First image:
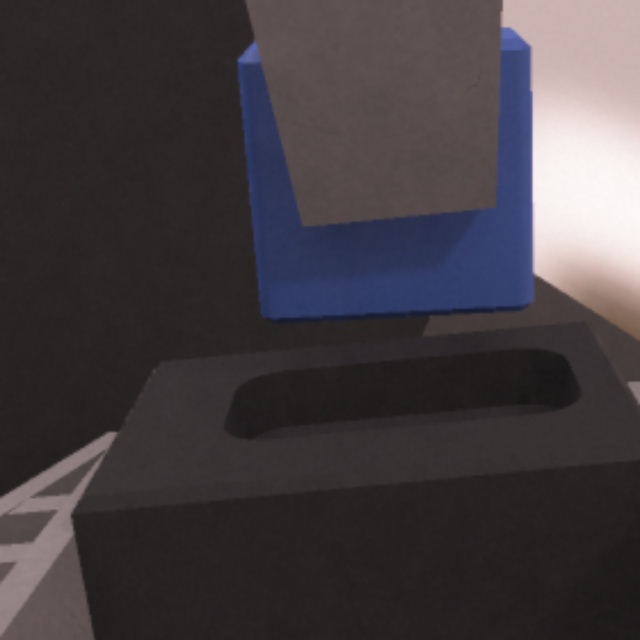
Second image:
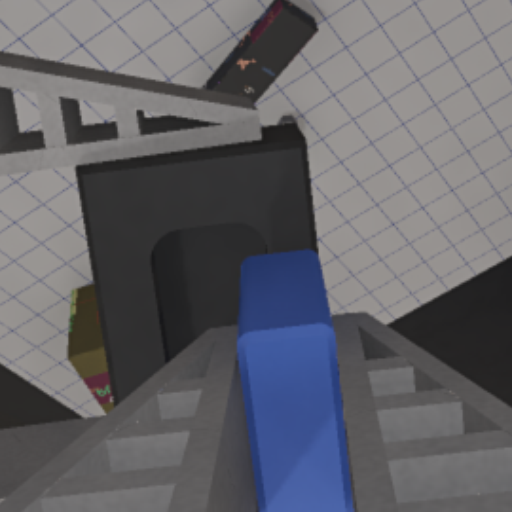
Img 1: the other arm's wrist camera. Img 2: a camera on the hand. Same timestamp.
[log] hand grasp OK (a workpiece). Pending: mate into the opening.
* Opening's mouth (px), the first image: [402, 390]
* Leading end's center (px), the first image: [397, 301]
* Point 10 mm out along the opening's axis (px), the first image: [390, 276]
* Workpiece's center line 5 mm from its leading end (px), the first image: [395, 249]
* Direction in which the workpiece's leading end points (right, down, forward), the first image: [0.04, 0.95, 0.31]
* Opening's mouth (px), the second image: [219, 333]
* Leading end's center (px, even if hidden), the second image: [289, 340]
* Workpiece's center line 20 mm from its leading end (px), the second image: [296, 423]
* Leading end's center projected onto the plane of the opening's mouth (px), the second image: [286, 326]
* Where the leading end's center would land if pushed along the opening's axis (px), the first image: [403, 354]

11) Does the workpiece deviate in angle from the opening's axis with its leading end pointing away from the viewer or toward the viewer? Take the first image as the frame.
Away

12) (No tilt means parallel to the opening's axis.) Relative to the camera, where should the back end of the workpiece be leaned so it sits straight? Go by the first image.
Away from the camera

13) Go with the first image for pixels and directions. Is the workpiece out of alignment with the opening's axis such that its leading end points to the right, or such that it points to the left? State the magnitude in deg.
Left, 2.5°

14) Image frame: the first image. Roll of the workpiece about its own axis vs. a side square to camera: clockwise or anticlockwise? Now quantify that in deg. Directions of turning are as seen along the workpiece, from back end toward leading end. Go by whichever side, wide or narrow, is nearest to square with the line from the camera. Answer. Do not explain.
0.0°

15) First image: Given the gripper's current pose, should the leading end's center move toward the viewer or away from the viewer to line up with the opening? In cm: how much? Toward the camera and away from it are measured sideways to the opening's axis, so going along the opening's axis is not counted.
Toward, 0.87 cm

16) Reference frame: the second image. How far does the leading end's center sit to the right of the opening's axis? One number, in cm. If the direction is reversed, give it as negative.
0.87

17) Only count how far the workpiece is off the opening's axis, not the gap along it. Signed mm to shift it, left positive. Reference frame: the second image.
8.7 mm
